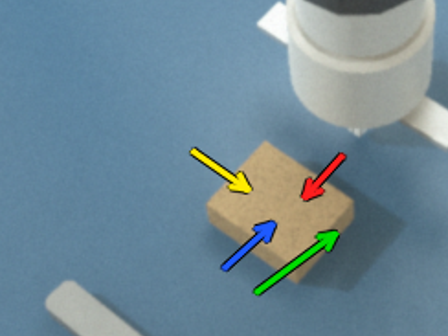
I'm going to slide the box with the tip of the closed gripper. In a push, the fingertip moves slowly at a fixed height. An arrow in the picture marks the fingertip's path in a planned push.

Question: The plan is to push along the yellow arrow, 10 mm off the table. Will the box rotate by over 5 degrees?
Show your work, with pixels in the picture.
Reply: The push goes from (193, 151) to (247, 189).
In the picture, it goes mostly right.
The center of mass is at (280, 211).
The push's line passes through the center of mass.
Pushing right, through the center of mass, slides it with almost no turn.
Answer: No
